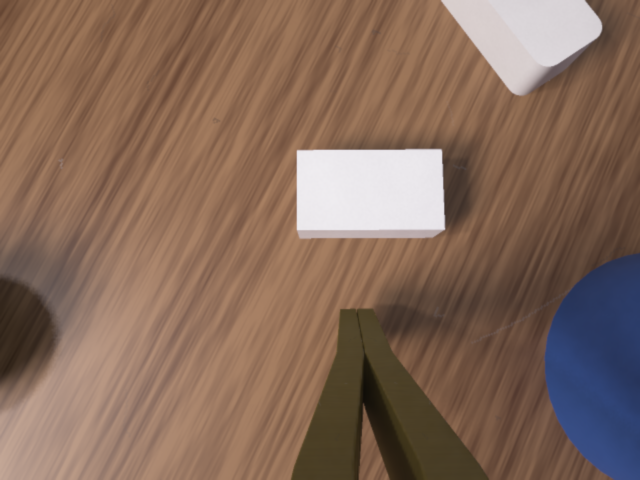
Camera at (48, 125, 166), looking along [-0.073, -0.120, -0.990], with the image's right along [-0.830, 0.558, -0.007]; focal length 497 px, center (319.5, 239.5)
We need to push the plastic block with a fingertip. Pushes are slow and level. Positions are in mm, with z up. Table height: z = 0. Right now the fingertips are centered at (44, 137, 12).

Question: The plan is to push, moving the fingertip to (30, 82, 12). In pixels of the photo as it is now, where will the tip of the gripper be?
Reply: (292, 163)

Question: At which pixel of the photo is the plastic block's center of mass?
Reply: (367, 195)

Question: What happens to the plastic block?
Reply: It slides, and turns clockwise by about 50° (seen from above).

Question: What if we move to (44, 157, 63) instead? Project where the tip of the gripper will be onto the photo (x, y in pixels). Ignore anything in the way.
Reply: (432, 432)

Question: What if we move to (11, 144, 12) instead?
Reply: (459, 292)
